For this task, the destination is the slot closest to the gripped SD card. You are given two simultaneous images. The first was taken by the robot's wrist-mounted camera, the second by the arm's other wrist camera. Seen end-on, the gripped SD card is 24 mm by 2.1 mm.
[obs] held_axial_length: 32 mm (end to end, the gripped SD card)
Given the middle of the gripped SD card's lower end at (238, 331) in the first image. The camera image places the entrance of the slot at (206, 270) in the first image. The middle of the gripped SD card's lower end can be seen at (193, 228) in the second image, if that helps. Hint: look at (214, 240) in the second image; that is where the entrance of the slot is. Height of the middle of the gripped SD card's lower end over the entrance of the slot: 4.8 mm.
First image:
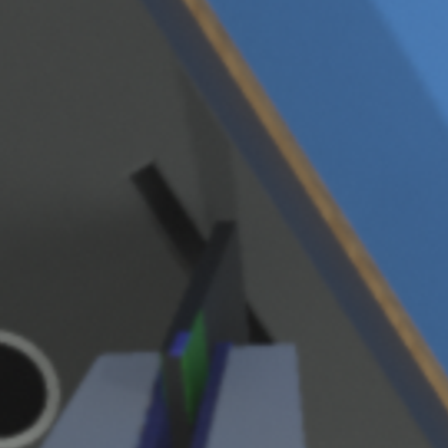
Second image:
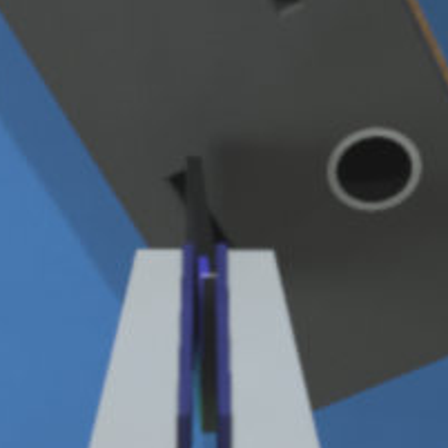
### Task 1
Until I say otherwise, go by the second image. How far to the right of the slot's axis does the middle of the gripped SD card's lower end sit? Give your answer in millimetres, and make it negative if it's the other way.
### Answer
-3.1
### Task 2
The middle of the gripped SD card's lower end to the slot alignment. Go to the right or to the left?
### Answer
Right
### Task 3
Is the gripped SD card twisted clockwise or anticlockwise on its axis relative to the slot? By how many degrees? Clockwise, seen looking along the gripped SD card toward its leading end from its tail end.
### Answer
27° clockwise
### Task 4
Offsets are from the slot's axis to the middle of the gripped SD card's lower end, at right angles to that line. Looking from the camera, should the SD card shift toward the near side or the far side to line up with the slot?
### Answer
Far side
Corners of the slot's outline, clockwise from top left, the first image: (127, 177), (151, 163), (283, 360), (259, 374)
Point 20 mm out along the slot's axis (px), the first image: (184, 344)
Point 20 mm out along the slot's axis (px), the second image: (217, 317)
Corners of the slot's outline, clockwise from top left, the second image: (167, 180), (185, 172), (259, 297), (242, 304)
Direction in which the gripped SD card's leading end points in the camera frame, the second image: [-0.07, -0.44, 0.90]
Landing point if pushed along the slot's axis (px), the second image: (193, 212)
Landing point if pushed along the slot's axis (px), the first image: (242, 314)
